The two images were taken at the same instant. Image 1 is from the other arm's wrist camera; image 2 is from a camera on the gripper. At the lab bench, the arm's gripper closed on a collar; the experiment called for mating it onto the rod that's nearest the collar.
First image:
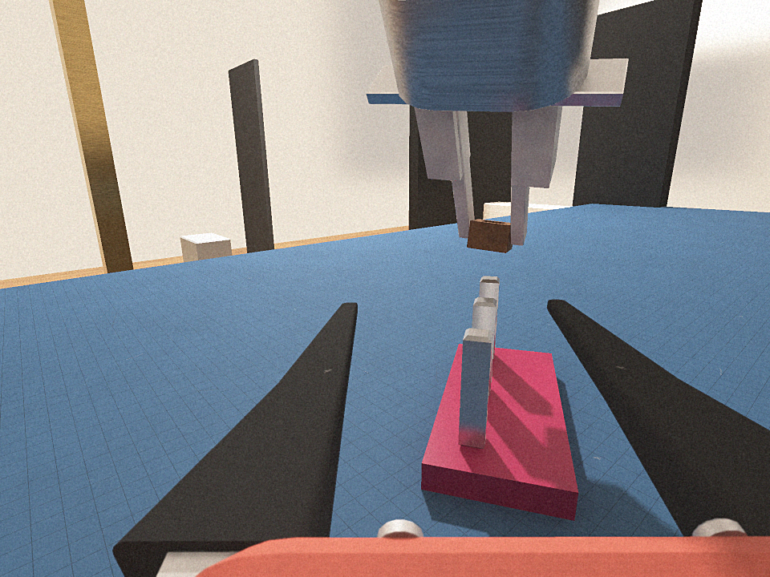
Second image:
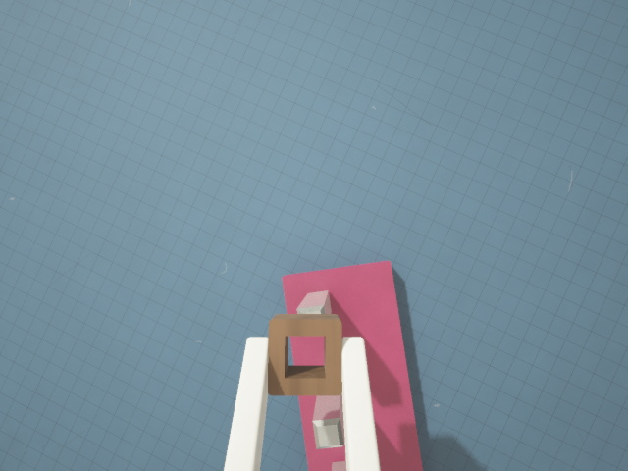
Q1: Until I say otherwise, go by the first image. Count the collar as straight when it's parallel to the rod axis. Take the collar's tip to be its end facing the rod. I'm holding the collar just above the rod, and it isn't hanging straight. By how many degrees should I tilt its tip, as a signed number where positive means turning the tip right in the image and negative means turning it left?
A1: 5°
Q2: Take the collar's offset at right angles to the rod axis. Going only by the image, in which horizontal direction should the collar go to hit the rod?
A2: Rightward
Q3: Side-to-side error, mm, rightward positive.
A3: -1.4 mm
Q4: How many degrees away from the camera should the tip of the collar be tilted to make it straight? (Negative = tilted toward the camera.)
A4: 4°
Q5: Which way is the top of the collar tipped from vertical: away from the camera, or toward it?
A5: away
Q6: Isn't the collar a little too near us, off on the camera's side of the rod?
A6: Yes
